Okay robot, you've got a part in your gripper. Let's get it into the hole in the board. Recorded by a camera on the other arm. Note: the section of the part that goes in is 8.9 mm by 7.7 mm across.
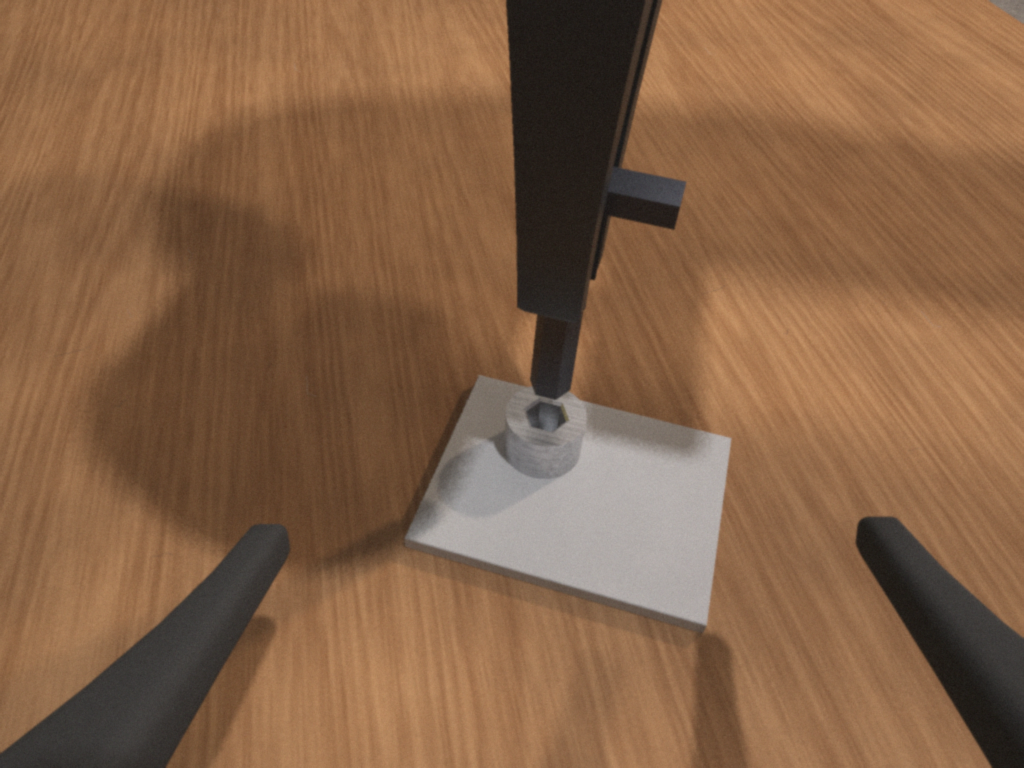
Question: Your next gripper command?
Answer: It's lined up and straight, so push it straight in.
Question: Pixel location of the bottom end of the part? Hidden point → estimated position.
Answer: [549, 386]
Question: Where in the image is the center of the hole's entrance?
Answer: [546, 414]
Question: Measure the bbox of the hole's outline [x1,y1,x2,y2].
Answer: [526, 400, 565, 429]
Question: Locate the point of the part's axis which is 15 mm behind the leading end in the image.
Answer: [556, 334]
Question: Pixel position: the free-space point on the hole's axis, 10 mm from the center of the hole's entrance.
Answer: [550, 383]
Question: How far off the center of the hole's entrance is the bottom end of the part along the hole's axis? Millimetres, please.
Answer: 9.1 mm
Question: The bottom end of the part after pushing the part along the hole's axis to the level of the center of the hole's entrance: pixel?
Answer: [546, 414]
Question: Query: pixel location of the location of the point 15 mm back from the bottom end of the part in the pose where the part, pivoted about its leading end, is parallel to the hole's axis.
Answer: [556, 334]
